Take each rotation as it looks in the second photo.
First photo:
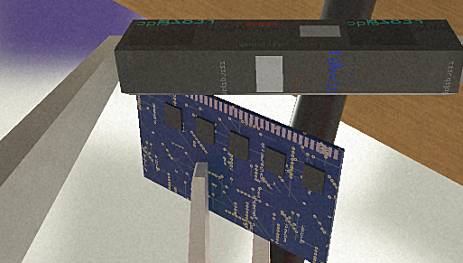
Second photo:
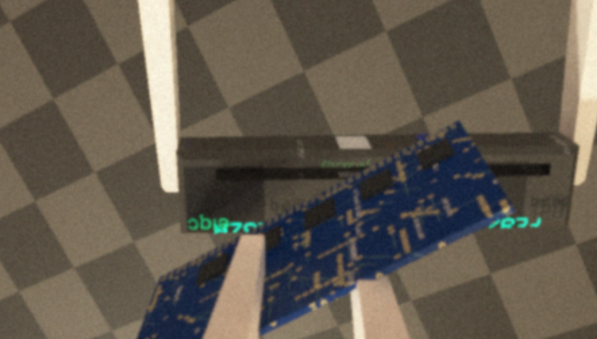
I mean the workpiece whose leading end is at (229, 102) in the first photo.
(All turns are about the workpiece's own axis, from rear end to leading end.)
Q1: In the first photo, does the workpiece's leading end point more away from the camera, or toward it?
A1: toward
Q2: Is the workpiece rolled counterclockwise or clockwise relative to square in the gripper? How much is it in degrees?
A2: 29.5 degrees counterclockwise
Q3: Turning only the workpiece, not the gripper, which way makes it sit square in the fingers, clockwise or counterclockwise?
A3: clockwise
